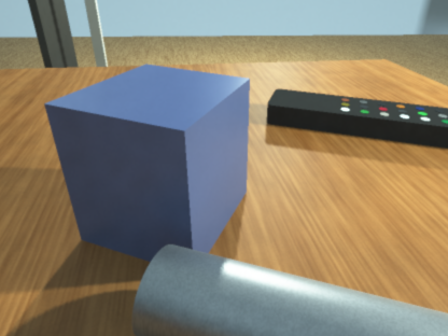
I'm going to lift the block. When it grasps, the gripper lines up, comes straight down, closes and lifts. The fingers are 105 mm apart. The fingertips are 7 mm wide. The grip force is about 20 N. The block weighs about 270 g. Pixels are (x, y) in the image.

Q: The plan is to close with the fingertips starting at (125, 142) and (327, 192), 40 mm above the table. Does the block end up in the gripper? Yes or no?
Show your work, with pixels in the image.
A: Way in: a finger hits the block at (109, 85).
Answer: No
